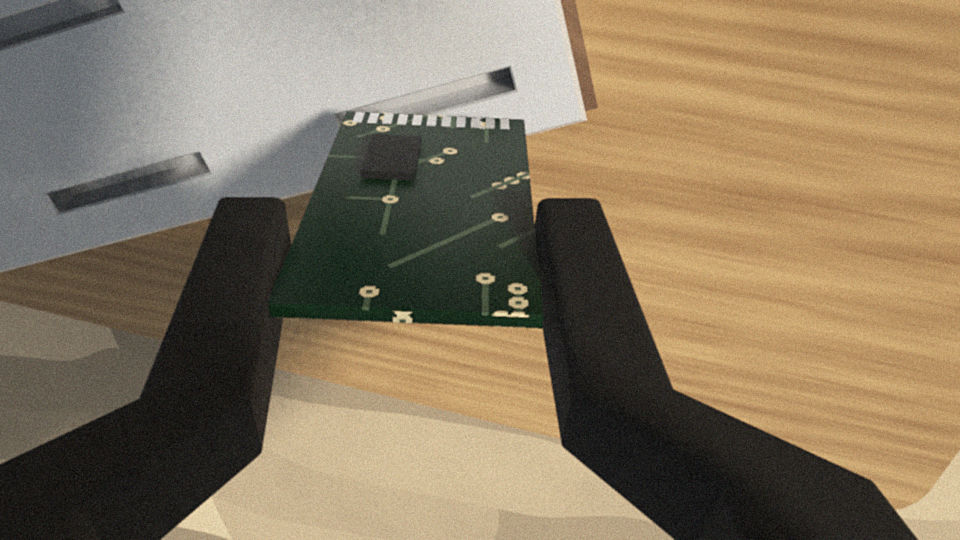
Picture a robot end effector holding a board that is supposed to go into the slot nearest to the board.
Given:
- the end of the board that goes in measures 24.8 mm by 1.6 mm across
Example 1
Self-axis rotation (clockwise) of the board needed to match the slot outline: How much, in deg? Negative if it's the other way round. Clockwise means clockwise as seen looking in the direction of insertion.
-18.4
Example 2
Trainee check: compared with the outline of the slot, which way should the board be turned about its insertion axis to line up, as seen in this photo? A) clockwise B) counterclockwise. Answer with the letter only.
B
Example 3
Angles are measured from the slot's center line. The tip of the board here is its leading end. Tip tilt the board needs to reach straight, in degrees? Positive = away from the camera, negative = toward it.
-2.6°
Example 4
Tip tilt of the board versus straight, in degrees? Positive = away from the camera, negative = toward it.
+2.6°
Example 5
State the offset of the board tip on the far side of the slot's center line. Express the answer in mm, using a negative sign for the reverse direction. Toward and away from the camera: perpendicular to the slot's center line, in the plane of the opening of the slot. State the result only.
-0.9
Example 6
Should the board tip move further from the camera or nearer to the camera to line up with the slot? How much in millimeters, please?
0.9 mm further
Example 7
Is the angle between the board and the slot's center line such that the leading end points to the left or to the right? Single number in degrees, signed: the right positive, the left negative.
+1.3
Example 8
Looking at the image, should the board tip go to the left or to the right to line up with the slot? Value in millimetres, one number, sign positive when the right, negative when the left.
-1.8
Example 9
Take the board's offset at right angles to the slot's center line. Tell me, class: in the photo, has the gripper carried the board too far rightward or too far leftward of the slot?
It has carried it too far rightward.
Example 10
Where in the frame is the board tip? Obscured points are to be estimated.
(435, 120)
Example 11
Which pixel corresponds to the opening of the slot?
(424, 103)
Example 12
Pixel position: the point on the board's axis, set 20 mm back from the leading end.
(425, 184)
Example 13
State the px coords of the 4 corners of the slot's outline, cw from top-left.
(335, 115), (509, 67), (515, 90), (344, 136)
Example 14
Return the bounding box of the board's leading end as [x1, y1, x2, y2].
[346, 110, 524, 129]
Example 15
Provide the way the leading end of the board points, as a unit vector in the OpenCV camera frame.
[0.01, -0.54, 0.84]
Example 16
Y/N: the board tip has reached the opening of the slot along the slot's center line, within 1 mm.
no
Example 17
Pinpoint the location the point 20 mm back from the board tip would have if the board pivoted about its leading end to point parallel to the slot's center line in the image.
(428, 191)
